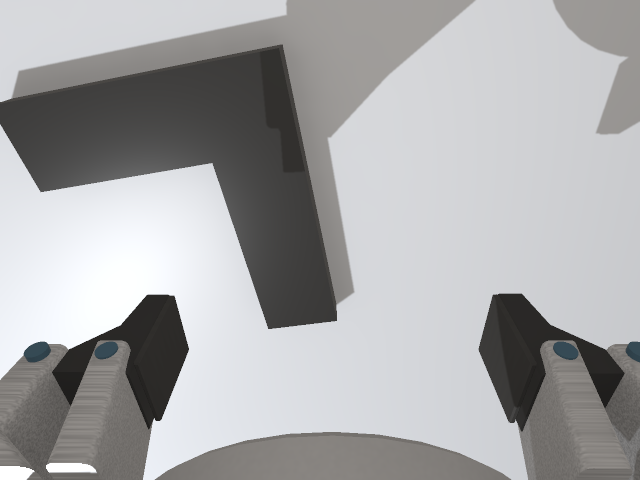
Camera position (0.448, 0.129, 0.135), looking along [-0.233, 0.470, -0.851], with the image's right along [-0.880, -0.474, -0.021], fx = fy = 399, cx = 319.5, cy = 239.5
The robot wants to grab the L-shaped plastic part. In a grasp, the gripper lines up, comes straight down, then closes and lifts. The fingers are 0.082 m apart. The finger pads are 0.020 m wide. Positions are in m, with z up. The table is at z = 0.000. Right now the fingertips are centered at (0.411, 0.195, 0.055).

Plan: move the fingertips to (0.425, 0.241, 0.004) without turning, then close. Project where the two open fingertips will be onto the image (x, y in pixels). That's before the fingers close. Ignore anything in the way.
(153, 297) and (345, 296)

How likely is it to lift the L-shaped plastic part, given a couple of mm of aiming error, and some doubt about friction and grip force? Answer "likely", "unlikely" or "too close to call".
likely
